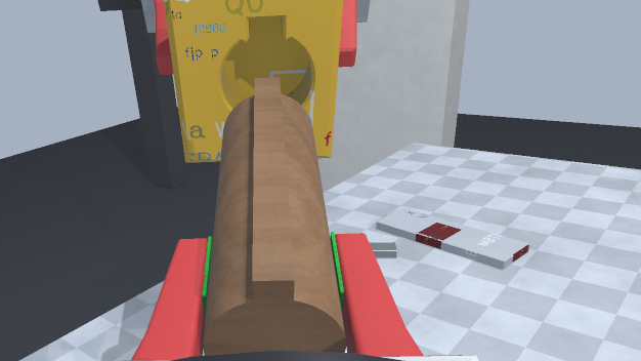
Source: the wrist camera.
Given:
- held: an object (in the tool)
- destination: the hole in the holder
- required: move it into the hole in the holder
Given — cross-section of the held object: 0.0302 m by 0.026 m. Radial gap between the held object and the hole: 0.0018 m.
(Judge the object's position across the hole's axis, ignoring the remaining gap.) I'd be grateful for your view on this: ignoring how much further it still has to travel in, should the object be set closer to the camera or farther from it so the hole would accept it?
closer
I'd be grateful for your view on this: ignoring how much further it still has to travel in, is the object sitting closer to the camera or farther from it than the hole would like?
farther
